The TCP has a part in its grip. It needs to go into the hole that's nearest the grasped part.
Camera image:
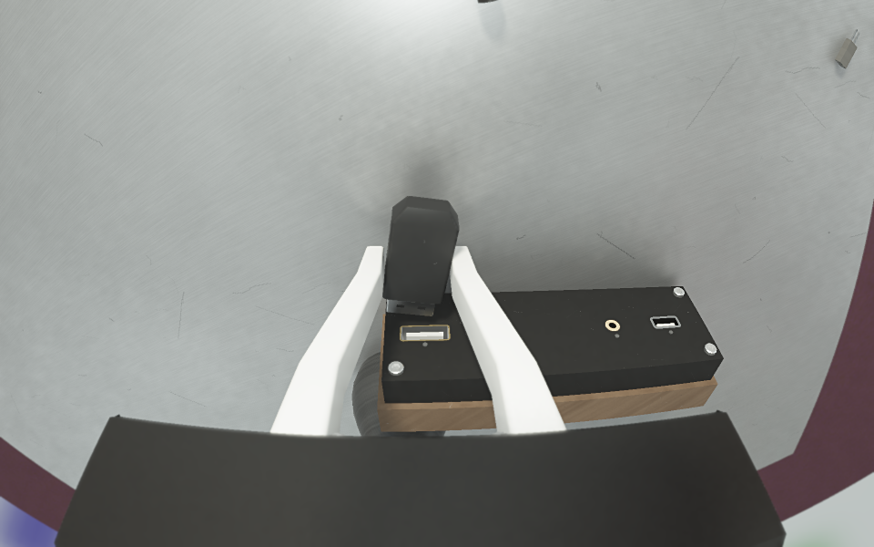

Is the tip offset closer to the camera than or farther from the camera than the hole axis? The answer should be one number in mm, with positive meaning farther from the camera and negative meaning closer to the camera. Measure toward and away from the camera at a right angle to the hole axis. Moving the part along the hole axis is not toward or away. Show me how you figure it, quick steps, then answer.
Tip at (409, 308), hole at (424, 333)
Gap along the axis ≈ 8.7 mm
Pushed straight in, it lands at (410, 323)
Its miss has a component of 10.2 px farther from the camera
Scale that way ≈ 1.71 px/mm
Offset = 10.2 / 1.71 = 6.0 mm
So: +6.0
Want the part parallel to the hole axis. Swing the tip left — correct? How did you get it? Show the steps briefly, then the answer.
Tip at (409, 308)
50 mm back along its center line: (427, 204)
If it were straight, that would be at (404, 204)
The difference has a component of 22.9 px right
At about 2.88 px/mm, that's 22.9 / 2.88 = 8.0 mm
Its tail end leans asin(8.0 / 50) = 9° that way, so its tip points left
So: no
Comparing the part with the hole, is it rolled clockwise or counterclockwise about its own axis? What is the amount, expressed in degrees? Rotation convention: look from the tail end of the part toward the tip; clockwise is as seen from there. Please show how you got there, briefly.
Across its tip, its midline runs from (386, 306) to (432, 310)
Matched to the hole, that would run from (386, 306) to (432, 310)
So it's rolled about 0°
So: 0°
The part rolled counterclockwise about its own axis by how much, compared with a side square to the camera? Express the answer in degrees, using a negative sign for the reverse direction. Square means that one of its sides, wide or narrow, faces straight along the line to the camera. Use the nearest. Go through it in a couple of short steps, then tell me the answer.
Across its tip, its midline runs from (386, 306) to (432, 310)
Square to the camera, that would run from (386, 304) to (432, 312)
So it's rolled about 6° counterclockwise
So: +6
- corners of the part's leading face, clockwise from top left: (386, 300), (432, 304), (433, 316), (386, 312)
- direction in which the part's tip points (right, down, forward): [-0.16, 0.77, 0.62]
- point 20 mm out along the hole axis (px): (424, 297)
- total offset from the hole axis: 8.4 mm
